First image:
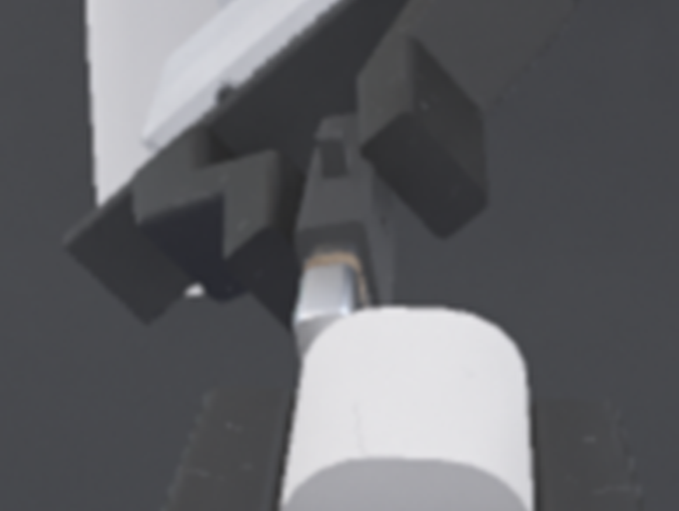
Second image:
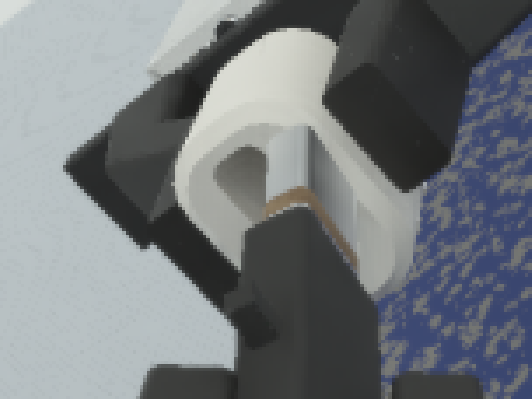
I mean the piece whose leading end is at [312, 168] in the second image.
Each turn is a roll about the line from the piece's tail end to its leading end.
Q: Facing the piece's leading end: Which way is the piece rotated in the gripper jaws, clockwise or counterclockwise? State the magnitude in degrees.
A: clockwise, 31°

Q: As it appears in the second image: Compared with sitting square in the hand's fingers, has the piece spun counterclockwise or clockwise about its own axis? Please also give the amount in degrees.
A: counterclockwise, 31°

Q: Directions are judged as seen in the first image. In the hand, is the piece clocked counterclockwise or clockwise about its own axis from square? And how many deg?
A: clockwise, 31°
